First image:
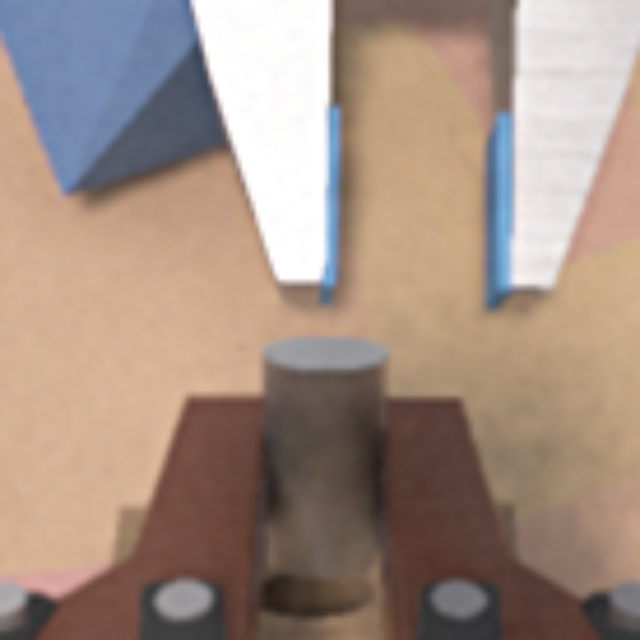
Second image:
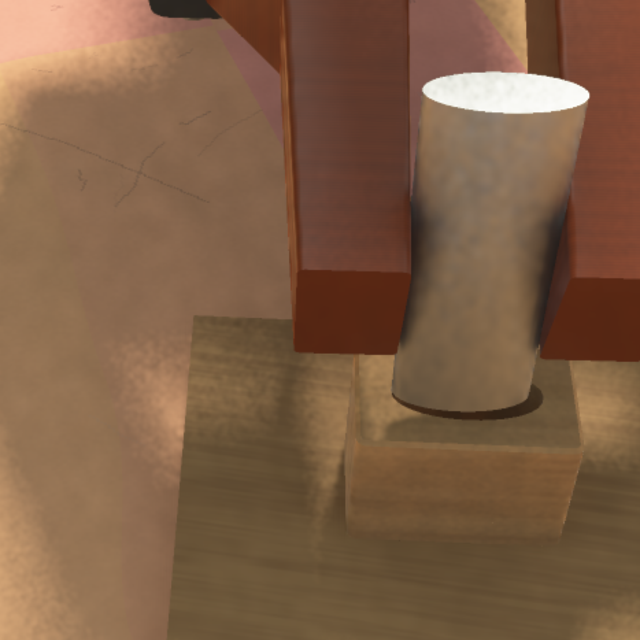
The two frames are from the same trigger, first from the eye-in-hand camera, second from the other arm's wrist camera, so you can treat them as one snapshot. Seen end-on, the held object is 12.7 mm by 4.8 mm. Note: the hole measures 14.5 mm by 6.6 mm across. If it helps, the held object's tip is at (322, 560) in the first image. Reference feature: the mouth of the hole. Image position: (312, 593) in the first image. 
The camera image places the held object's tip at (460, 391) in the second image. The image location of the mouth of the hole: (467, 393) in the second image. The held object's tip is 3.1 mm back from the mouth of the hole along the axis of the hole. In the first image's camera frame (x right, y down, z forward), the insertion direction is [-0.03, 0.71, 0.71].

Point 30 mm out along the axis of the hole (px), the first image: (307, 432)
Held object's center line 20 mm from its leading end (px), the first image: (324, 450)
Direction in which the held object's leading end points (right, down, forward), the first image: [-0.05, 0.73, 0.68]
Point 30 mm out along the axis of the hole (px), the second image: (512, 145)
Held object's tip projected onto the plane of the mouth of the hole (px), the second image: (456, 413)
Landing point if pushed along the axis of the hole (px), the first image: (323, 575)

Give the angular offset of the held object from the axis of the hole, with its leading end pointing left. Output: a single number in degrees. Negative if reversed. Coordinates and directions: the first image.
1

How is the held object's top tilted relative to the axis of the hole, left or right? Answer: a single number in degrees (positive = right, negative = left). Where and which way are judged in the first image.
1

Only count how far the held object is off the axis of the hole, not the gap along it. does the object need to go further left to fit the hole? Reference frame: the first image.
yes

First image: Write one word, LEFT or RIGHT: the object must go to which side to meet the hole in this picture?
LEFT

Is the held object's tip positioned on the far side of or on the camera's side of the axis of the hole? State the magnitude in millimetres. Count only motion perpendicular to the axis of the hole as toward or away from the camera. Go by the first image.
2.5 mm to the far side

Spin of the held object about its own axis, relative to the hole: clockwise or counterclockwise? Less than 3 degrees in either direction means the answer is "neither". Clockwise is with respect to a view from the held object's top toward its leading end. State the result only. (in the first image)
neither

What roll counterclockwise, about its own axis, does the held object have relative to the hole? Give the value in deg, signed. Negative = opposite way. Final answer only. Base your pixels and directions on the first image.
0

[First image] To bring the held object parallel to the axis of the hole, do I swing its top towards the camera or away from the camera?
Towards

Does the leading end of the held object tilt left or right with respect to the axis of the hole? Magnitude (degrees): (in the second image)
1 degree right

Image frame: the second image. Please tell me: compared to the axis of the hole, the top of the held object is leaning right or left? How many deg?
1 degree left

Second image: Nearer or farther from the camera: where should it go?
farther

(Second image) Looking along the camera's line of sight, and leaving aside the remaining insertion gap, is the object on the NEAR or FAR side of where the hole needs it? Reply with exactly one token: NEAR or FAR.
NEAR

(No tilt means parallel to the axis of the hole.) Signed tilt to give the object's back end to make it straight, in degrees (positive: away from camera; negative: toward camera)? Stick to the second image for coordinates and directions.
+2°

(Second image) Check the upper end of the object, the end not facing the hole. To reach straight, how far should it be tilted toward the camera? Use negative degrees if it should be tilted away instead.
-2°
